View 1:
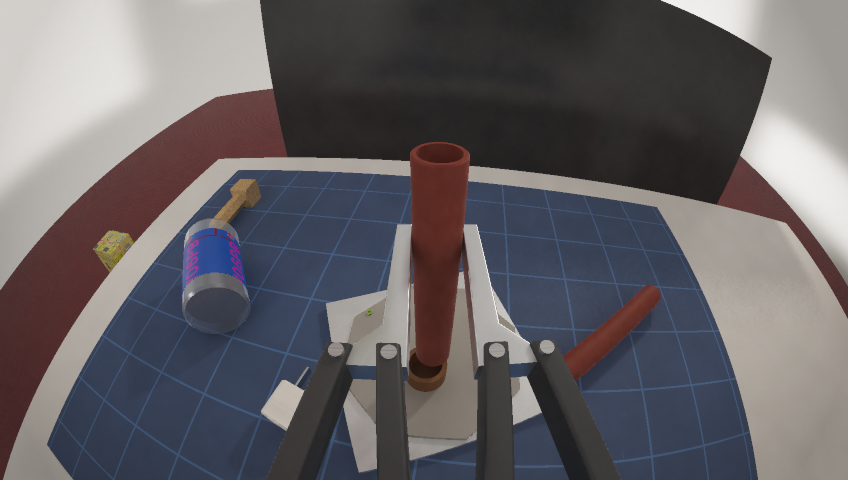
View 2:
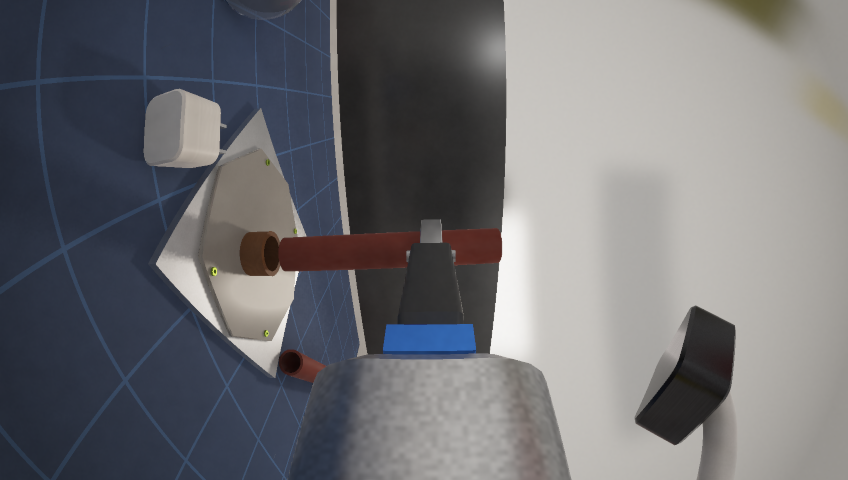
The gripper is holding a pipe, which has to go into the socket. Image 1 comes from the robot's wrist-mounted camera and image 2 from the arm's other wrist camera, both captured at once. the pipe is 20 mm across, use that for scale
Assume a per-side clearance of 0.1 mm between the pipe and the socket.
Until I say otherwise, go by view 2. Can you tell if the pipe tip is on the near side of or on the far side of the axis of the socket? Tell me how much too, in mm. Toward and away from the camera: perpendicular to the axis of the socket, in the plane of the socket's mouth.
far side, 6.6 mm

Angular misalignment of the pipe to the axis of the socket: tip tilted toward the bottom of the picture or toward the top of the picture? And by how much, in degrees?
down, 1 degree

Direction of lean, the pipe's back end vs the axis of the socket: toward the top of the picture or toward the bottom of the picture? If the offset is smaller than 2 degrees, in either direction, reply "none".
none

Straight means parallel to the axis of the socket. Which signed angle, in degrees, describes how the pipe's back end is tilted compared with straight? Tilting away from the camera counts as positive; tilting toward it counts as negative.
+2°

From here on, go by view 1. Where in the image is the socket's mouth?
(425, 363)

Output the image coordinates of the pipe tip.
(432, 351)

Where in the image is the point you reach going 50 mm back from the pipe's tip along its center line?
(435, 299)

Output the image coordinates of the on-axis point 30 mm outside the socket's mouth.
(426, 338)

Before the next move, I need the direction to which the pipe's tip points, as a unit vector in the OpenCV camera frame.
[0.00, 0.77, 0.64]

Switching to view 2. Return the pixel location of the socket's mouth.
(272, 253)

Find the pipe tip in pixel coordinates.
(285, 254)

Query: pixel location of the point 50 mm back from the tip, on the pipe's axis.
(367, 251)

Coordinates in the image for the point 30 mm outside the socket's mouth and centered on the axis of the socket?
(320, 252)

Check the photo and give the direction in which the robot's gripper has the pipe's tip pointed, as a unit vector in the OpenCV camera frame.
[-1.00, 0.04, -0.03]

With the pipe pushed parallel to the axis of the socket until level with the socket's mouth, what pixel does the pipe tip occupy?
(277, 254)

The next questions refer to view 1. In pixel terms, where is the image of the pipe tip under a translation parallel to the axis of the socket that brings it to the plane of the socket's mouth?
(432, 356)

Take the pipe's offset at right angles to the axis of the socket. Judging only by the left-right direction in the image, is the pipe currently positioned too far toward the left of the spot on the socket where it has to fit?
No
